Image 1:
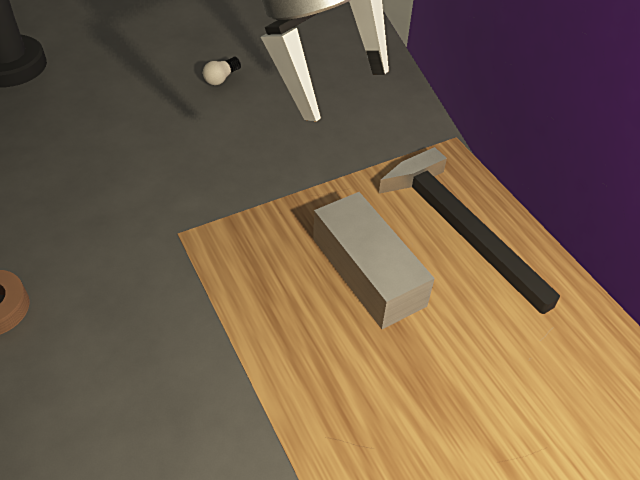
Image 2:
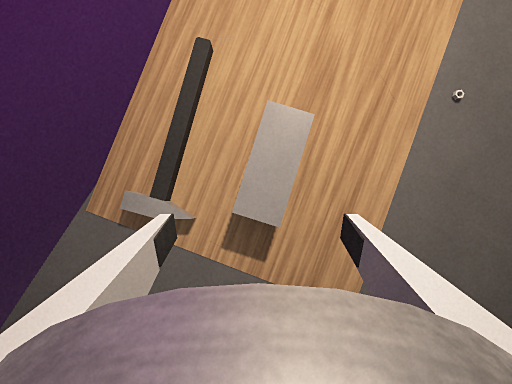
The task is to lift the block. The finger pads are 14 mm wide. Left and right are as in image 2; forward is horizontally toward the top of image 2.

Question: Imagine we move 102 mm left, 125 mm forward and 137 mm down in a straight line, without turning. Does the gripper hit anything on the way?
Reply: No.
